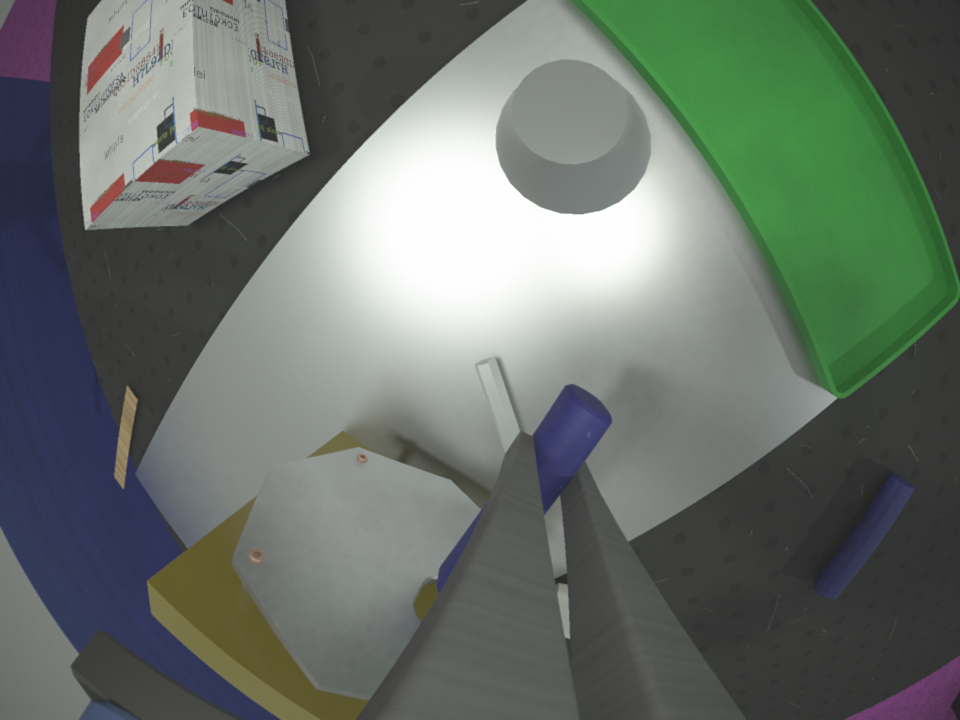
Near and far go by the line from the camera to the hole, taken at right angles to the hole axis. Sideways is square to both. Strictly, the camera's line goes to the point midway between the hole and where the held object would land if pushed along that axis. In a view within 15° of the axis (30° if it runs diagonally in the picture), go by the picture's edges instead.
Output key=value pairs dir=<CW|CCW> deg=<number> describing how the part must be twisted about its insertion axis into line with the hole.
dir=CW deg=11

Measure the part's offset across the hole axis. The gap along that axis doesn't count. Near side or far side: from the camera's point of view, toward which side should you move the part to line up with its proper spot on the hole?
Near side

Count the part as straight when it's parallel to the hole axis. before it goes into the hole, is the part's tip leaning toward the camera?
yes

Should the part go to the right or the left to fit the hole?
It should go to the left.
